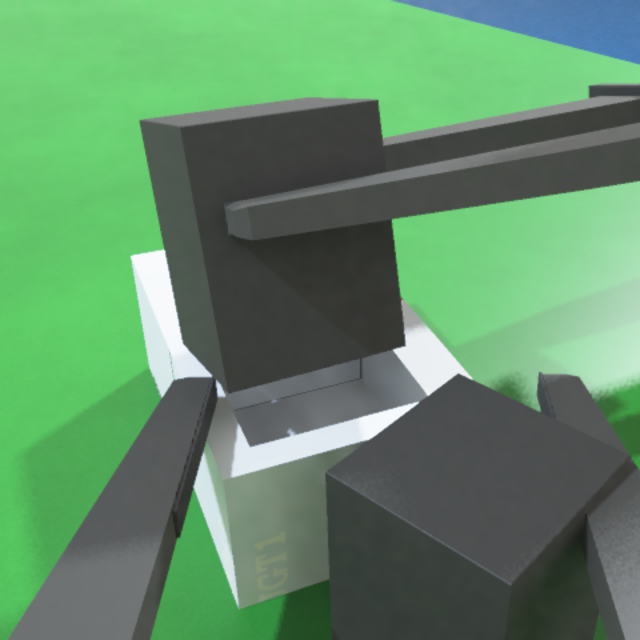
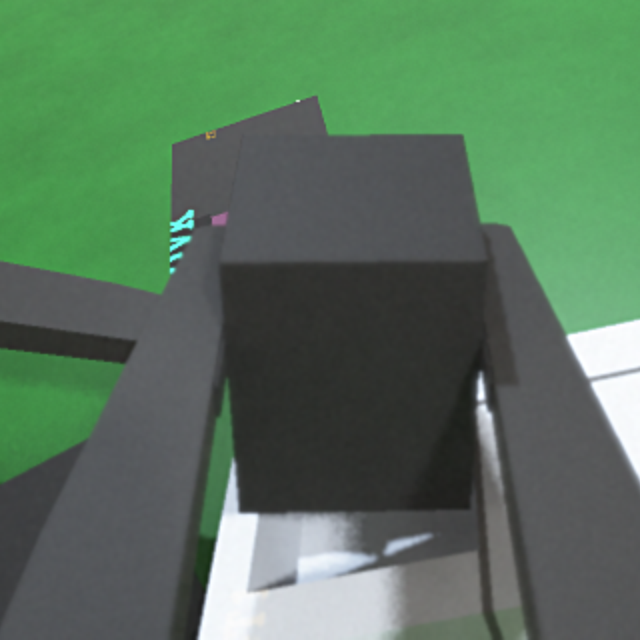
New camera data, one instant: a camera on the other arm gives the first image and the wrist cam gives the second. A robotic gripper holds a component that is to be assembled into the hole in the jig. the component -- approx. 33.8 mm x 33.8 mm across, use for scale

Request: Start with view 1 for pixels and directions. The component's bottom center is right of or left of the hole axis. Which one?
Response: Left
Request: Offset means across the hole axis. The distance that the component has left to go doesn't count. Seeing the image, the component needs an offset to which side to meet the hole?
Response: The right
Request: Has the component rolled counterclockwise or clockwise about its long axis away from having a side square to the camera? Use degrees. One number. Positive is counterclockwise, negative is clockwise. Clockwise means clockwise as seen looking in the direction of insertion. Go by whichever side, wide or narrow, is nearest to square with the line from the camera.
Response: 16.6
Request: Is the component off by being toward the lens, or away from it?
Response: Toward the lens, 1.0 mm.
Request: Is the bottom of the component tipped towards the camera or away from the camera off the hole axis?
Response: Towards
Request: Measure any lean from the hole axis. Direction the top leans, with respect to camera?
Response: Away from the camera.
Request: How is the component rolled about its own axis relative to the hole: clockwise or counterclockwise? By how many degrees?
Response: 2.7° counterclockwise
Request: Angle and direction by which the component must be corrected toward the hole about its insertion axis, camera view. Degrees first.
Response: 2.7° clockwise
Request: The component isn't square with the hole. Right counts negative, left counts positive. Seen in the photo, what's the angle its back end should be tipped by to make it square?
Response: -5.2°
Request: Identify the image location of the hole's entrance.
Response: (311,370)
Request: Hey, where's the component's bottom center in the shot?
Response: (289,345)
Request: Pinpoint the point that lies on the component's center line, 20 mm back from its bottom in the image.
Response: (273,244)
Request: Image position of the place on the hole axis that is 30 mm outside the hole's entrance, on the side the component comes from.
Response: (305,235)
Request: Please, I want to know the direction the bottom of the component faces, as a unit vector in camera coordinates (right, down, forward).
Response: [0.10, 0.95, 0.30]
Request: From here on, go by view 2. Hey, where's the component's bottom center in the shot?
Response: (354,430)
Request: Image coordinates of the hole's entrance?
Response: (365,480)
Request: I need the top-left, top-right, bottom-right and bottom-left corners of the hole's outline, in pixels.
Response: (271,423), (467,381), (479,550), (245,594)
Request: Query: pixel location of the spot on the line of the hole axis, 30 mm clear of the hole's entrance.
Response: (306,337)
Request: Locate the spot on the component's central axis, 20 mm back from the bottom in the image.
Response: (354,331)
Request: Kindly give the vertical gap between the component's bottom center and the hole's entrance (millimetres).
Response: 6.9
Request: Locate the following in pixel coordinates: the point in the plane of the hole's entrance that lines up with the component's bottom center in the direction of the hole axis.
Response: (366,460)
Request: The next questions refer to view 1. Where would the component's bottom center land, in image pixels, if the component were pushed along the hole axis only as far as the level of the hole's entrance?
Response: (291,374)
